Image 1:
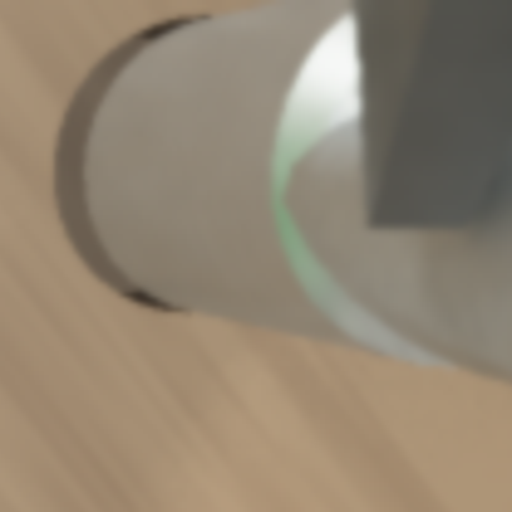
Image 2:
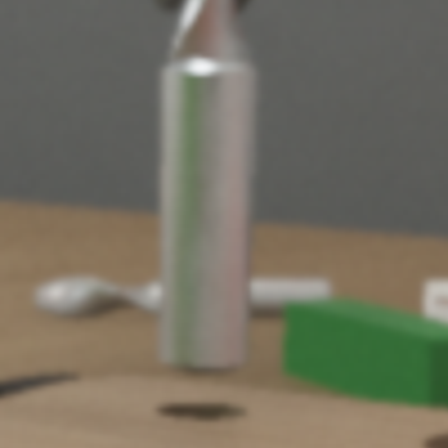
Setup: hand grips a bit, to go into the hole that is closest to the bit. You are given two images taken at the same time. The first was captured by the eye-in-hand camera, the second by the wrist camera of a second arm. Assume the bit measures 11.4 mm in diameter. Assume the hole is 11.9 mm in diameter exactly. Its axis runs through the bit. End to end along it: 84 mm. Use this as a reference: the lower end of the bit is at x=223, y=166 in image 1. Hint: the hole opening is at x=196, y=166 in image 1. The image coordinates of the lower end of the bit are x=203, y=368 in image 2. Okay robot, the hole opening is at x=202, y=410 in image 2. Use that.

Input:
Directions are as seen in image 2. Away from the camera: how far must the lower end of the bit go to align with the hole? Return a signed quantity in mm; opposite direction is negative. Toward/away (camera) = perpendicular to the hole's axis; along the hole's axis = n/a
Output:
0.0
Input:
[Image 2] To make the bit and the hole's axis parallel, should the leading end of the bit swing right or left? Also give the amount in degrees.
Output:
0°
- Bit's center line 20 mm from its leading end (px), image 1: x=337, y=167
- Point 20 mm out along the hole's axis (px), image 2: x=206, y=253
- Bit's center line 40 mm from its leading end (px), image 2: x=211, y=44
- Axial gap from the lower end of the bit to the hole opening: 5.5 mm
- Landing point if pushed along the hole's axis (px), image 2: x=202, y=410
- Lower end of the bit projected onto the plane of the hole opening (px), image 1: x=197, y=166
